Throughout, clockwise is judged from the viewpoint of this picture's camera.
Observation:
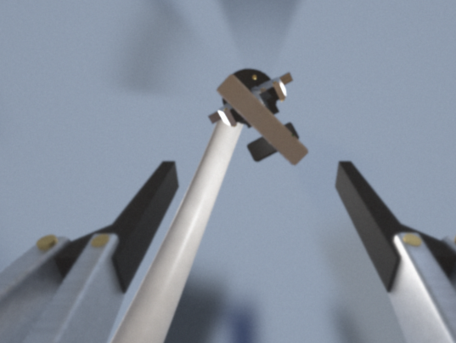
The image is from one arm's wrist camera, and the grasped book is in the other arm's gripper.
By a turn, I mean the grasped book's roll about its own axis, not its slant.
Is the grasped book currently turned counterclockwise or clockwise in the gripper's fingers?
counterclockwise
